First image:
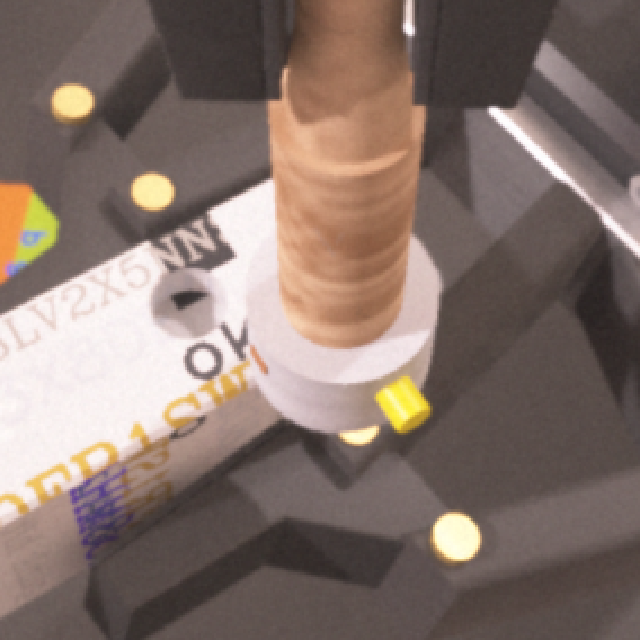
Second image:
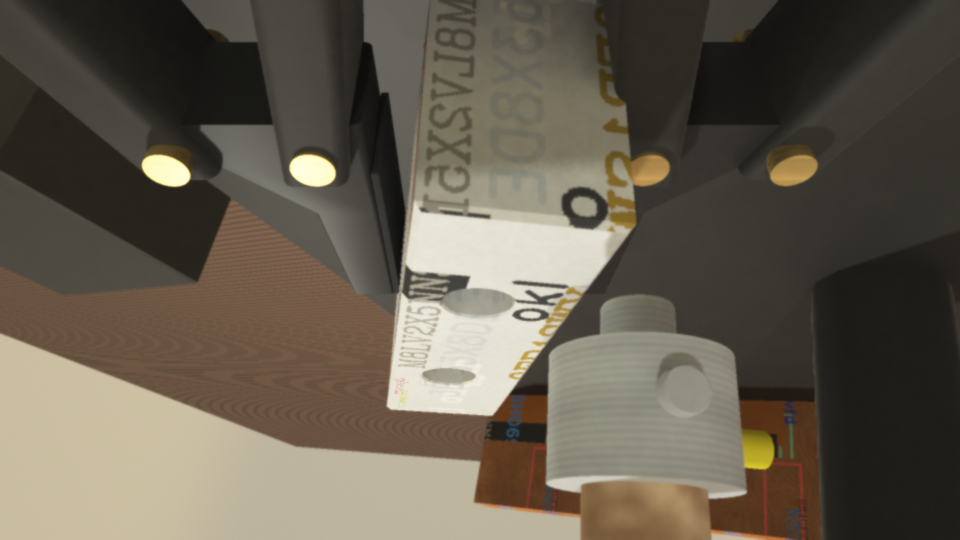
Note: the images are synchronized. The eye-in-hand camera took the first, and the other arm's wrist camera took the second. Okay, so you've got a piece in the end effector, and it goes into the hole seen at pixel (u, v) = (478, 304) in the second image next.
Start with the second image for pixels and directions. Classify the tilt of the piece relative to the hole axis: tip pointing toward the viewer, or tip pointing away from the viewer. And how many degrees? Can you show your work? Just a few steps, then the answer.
If it were straight, the piece would be seen about 68° from end-on
It's seen about 69° from end-on
Its tail end leans 69 - 68 = 1° away from the viewer, so its tip points toward the viewer
=> toward, 1°
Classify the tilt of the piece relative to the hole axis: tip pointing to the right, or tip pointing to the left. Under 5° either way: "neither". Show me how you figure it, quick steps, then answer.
Tip at (637, 307)
10 mm back along its center line: (640, 411)
If it were straight, that would be at (646, 410)
The difference has a component of 5.1 px to the left
At about 11.4 px/mm, that's 5.1 / 11.4 = 0.4 mm
Its tail end leans asin(0.4 / 10) = 2° that way, so its tip points to the right
=> neither
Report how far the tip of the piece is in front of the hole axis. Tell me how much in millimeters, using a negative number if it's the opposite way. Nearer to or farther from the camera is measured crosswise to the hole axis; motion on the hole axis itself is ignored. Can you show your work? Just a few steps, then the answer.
The second image: tip at (637, 307), hole at (478, 304)
The first image: tip at (339, 368), hole at (189, 302)
Let g be the gap along the axis, d the offset away from the second image's camera, and s the offset to the right in the second image
s ≈ 15.8 mm
In the second image it looks -0.1 mm out along the axis: 0.92 g + 0.39 d - 0.05 s = -0.1
In the first image it looks -6.8 mm out along the axis: 0.43 g - 0.62 d - 0.66 s = -6.8
Solving: g = 2.5 mm, d = -4.1 mm
=> 4.1
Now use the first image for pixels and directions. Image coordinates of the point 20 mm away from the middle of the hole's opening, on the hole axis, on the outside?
(186, 203)
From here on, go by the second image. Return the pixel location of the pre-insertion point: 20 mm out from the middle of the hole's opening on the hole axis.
(473, 502)
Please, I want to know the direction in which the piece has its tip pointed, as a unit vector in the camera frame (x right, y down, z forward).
[0.06, -0.91, 0.40]
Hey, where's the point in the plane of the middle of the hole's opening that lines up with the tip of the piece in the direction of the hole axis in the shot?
(635, 283)
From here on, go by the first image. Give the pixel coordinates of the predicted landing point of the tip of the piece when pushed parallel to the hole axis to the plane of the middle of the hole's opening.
(337, 379)
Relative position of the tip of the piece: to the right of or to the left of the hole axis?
right
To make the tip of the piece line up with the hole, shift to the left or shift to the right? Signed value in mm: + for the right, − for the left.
-14.9
